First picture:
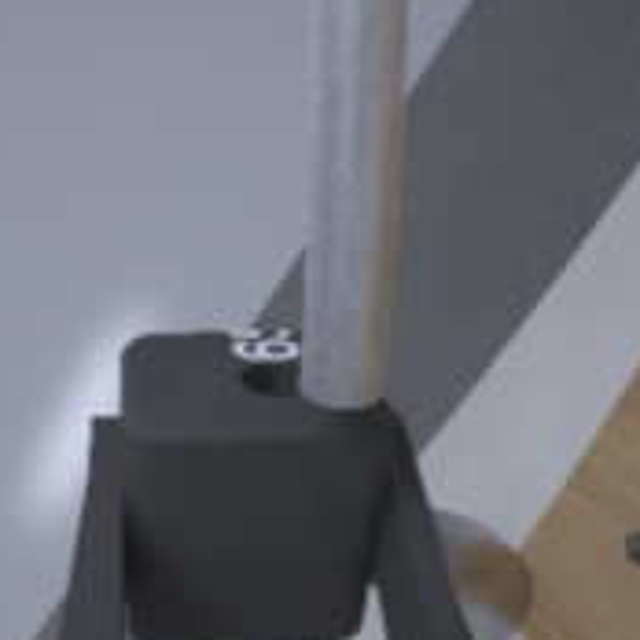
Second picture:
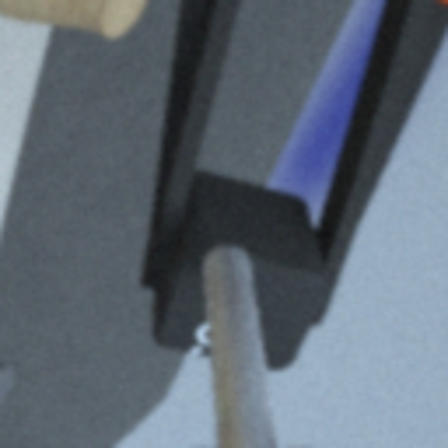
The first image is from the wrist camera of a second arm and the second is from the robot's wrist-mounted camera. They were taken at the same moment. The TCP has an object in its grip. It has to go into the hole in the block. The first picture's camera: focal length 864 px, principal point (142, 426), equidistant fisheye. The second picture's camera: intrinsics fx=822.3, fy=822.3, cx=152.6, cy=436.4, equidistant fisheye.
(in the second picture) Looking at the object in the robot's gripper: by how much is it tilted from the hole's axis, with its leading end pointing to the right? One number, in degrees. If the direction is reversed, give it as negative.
-1

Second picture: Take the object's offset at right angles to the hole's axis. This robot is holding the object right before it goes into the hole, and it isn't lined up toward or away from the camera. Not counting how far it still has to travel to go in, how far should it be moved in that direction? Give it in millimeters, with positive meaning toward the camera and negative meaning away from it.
-15.6 mm

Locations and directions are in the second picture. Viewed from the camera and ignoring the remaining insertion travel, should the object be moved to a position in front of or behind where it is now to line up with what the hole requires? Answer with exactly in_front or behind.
behind
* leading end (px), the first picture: (341, 388)
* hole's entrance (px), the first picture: (278, 378)
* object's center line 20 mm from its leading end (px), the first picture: (352, 232)
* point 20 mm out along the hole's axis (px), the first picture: (285, 242)
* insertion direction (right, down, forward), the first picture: [0.02, 0.87, 0.50]
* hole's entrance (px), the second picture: (228, 305)
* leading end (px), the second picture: (226, 265)
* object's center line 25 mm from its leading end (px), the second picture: (234, 336)
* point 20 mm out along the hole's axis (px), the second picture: (231, 360)
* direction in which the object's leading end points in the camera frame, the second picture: [0.00, -0.72, 0.70]
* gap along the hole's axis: 6.1 mm
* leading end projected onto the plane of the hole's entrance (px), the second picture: (225, 250)
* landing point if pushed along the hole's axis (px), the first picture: (336, 430)
